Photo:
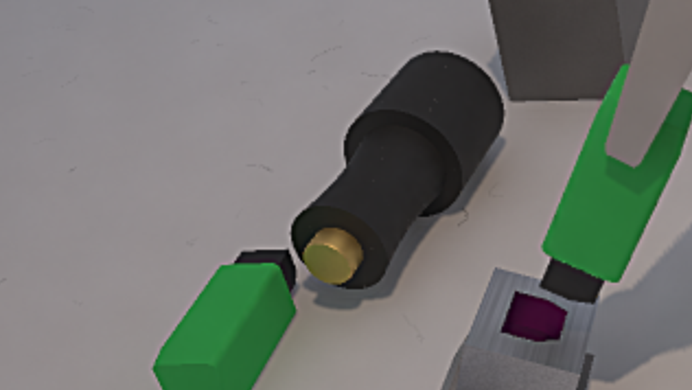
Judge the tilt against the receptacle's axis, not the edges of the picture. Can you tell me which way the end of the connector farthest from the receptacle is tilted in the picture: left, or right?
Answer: Right
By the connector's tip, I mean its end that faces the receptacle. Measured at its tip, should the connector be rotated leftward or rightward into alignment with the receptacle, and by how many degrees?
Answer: Rightward, 8°
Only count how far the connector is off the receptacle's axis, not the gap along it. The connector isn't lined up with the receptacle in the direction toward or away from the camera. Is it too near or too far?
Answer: Too far
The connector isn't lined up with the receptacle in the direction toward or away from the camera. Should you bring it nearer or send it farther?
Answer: Nearer
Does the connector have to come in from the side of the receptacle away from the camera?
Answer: Yes
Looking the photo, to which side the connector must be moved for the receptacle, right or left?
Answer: Left
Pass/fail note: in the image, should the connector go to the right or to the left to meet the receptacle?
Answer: To the left
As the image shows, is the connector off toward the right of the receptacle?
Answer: Yes
